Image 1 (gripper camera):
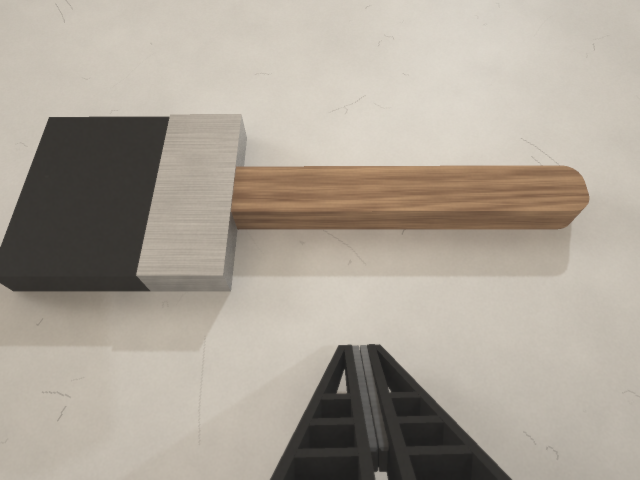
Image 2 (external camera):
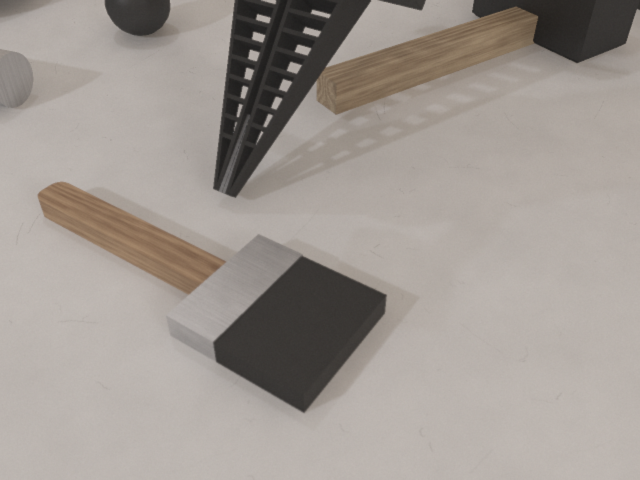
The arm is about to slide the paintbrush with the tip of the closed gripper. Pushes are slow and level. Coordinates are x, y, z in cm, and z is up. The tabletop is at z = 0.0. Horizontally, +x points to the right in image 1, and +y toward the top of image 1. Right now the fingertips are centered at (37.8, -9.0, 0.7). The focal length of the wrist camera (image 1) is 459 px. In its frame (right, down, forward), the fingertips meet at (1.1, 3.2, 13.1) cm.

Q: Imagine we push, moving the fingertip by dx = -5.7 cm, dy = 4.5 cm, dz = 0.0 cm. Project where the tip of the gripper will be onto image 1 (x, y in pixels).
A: (183, 220)

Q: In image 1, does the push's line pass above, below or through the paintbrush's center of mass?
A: Below it

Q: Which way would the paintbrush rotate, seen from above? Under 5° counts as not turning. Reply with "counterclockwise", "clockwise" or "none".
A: clockwise

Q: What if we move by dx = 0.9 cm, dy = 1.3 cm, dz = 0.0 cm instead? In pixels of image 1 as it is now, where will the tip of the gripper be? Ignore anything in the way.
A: (388, 308)

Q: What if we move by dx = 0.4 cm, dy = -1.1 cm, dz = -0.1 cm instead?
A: (375, 393)
